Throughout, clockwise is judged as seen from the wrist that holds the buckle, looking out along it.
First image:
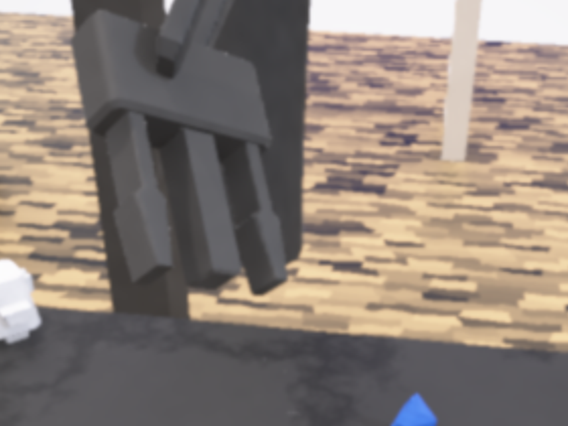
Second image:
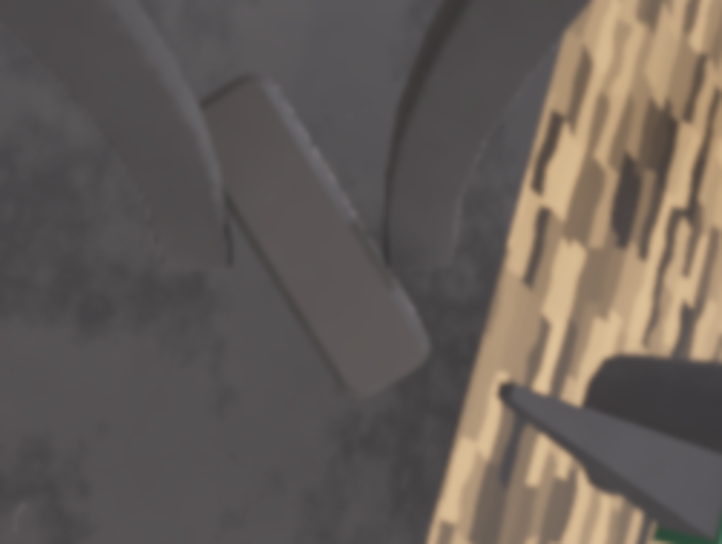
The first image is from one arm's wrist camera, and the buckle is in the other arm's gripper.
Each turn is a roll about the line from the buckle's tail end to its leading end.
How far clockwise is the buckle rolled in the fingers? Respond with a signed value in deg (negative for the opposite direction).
-32
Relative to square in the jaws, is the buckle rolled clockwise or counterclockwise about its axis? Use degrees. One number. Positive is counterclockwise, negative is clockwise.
32
